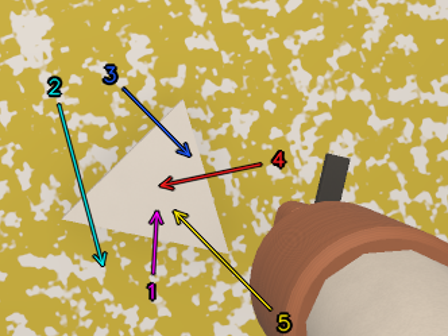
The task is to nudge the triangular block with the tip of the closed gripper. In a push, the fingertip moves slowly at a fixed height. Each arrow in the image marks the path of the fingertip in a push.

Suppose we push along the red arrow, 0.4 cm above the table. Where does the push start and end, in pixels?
From [260, 164] to [161, 185]

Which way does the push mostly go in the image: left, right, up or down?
left

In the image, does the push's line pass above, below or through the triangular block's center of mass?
Through it

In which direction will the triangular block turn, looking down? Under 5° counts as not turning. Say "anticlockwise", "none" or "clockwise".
none
